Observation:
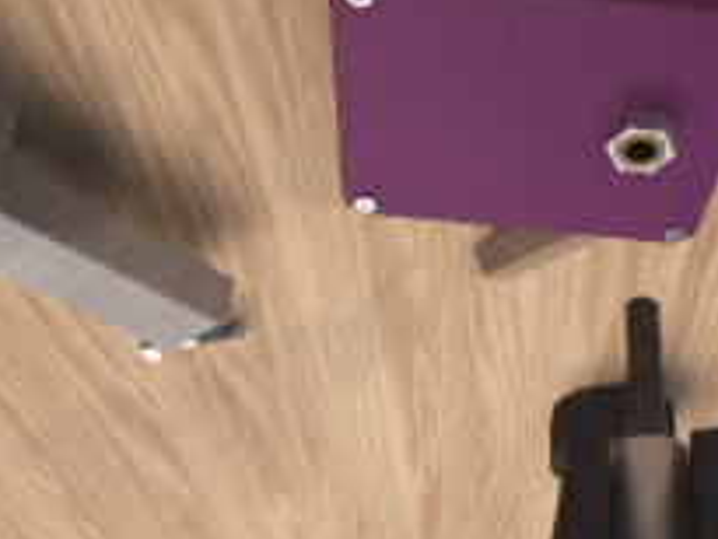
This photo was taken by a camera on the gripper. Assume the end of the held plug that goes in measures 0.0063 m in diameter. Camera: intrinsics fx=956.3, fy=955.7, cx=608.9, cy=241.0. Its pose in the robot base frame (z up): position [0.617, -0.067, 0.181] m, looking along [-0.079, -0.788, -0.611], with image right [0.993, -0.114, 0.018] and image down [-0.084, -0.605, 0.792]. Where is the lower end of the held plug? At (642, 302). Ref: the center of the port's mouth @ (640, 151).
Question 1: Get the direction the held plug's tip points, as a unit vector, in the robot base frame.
[0.00, 0.00, -1.00]

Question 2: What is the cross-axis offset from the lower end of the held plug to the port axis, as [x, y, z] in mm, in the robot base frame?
[1.3, 2.7, 0.0]

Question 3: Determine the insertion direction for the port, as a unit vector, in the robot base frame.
[0.00, 0.00, -1.00]

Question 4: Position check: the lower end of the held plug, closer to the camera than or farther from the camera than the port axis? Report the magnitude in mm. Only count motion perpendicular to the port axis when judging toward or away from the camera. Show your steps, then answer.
Tip at (642, 302), port at (640, 151)
Gap along the axis ≈ 35.4 mm
Pushed straight in, it lands at (635, 160)
Its miss has a component of 9.2 px farther from the camera
Scale that way ≈ 3.31 px/mm
Offset = 9.2 / 3.31 = 2.8 mm
Answer: 2.8 mm farther

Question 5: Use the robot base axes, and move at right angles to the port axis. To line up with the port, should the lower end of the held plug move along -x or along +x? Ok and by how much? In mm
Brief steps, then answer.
Move right ≈ 1.2 mm, along [1.00, -0.06, 0.00]
Move farther from the camera ≈ -2.8 mm, along [-0.06, -1.00, 0.00]
x: 1.2 × 1.0 + -2.8 × -0.06 = 1.4 mm
Answer: 1.4 mm +x

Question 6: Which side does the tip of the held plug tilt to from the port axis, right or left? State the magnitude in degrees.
0 degrees

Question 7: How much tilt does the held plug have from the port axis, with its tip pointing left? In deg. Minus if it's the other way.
0

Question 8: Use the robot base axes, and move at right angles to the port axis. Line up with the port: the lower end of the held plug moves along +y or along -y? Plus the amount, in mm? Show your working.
Move right ≈ 1.2 mm, along [1.00, -0.06, 0.00]
Move farther from the camera ≈ -2.8 mm, along [-0.06, -1.00, 0.00]
y: 1.2 × -0.06 + -2.8 × -1.0 = 2.7 mm
Answer: 2.7 mm +y

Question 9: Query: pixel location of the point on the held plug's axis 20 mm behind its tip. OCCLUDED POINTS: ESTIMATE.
(646, 399)

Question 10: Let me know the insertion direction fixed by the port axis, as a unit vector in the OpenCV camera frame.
[-0.02, -0.79, 0.61]

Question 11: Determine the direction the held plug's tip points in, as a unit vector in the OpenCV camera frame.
[-0.02, -0.79, 0.61]
